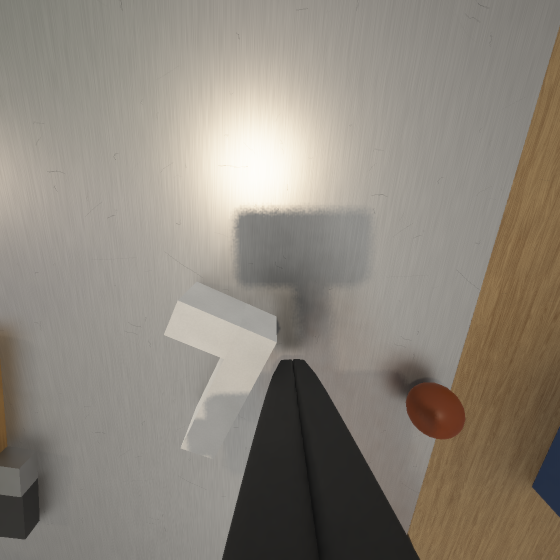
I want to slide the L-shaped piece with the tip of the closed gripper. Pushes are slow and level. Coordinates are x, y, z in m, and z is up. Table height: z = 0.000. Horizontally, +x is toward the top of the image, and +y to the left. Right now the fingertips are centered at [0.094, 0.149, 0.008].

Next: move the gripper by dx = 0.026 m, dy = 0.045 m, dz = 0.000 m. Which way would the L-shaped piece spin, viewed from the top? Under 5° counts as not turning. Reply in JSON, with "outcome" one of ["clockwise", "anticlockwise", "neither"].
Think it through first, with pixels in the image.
The push goes from [292, 362] to [213, 324].
In the image, it goes mostly left.
The center of mass is at [224, 363]. Projected to the push's height, it's at [227, 356].
The push's line passes above the center of mass.
Pushing left, above the center of mass, turns it counterclockwise.
Answer: {"outcome": "anticlockwise"}

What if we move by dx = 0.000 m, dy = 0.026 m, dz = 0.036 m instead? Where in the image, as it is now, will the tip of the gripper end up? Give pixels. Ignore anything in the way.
[241, 407]

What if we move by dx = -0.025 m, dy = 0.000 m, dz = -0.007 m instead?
[291, 389]

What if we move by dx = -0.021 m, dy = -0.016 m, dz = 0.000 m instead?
[317, 391]
